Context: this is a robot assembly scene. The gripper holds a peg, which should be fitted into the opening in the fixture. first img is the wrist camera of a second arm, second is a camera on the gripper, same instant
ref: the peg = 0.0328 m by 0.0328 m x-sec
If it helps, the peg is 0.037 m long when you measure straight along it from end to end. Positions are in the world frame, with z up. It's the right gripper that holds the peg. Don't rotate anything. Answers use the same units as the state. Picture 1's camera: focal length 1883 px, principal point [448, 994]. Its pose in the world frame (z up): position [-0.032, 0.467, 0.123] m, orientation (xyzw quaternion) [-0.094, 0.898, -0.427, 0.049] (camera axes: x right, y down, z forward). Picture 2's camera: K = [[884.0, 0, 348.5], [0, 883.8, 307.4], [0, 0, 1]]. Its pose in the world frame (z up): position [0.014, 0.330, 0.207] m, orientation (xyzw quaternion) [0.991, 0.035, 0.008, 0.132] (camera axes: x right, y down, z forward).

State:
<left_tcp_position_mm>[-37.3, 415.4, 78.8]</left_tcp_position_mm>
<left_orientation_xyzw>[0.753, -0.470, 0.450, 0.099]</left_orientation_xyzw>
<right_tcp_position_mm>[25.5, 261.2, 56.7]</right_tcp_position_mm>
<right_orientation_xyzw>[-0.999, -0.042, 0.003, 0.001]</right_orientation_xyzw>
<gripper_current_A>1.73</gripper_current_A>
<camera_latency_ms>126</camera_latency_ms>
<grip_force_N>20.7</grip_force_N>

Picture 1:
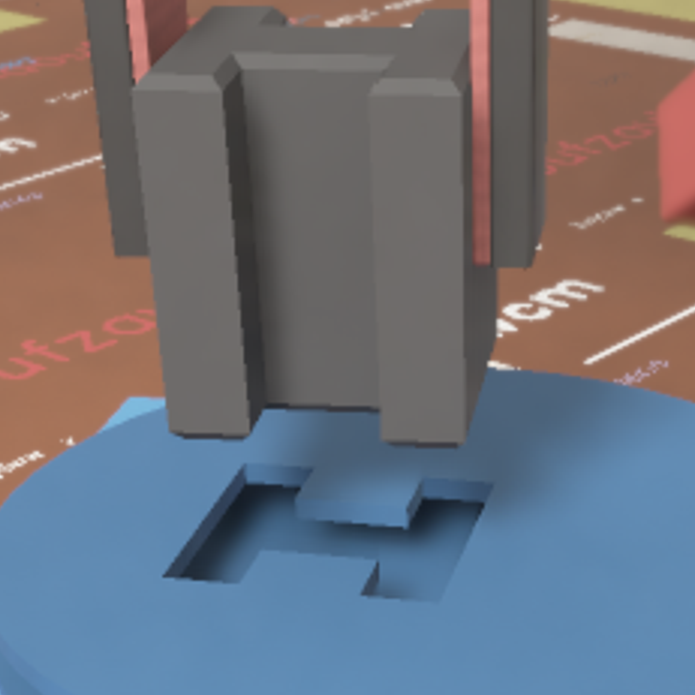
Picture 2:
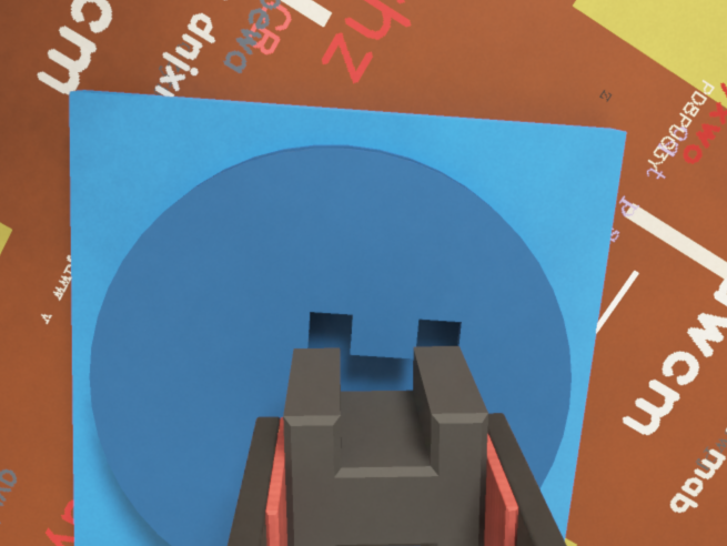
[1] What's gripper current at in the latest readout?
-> 1.73 A
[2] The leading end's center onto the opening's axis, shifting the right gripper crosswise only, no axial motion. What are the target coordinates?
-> [26.7, 262.4, 56.7]
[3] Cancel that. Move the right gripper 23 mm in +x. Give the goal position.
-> [48.5, 261.2, 56.7]
